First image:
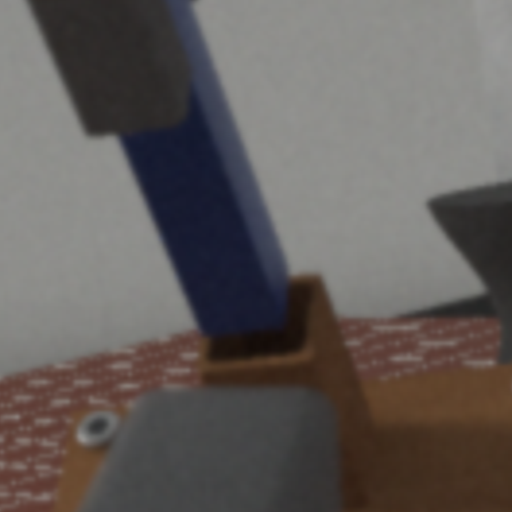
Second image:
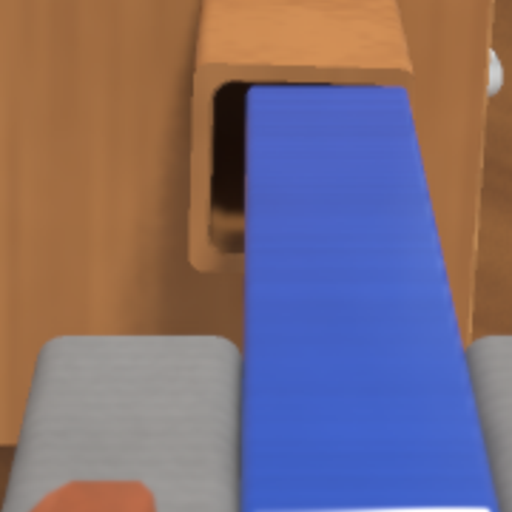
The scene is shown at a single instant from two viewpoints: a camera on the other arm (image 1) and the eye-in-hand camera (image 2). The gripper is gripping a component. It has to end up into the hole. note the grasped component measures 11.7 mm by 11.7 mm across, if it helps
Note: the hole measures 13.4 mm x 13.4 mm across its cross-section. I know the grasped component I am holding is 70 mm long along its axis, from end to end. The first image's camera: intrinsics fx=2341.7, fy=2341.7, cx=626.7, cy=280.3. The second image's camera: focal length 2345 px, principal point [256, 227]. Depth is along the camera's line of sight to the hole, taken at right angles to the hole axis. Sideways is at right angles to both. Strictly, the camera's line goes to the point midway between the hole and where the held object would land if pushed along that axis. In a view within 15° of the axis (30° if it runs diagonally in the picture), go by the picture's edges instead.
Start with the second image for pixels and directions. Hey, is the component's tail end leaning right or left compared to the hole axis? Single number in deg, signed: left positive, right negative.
0
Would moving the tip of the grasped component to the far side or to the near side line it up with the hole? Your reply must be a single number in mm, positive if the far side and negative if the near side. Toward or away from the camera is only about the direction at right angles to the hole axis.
1.4
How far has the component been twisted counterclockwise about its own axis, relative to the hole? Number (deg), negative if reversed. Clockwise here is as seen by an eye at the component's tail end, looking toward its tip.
2
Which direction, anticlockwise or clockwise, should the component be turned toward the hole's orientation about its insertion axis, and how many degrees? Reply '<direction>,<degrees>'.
clockwise,2
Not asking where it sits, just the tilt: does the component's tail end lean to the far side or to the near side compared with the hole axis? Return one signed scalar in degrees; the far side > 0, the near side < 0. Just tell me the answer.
0
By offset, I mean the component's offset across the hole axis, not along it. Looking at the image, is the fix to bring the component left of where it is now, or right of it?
The fix is to bring it left.
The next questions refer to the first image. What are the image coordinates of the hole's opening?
[260, 321]
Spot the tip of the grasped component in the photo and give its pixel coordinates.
[245, 302]
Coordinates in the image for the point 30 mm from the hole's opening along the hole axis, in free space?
[198, 163]
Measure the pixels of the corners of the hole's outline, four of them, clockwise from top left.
[218, 291], [311, 280], [303, 352], [206, 363]
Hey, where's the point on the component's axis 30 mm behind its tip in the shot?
[182, 142]
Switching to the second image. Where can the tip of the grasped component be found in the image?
[326, 162]
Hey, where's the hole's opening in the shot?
[300, 171]
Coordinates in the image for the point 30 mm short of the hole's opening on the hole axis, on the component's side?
[309, 320]
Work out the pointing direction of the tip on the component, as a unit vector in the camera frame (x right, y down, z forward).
[0.00, -0.33, 0.94]
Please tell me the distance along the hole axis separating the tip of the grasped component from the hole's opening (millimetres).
2.3 mm
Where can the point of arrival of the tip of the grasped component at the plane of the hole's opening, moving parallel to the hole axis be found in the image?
[325, 152]
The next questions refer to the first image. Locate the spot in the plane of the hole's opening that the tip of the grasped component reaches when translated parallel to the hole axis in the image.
[250, 313]
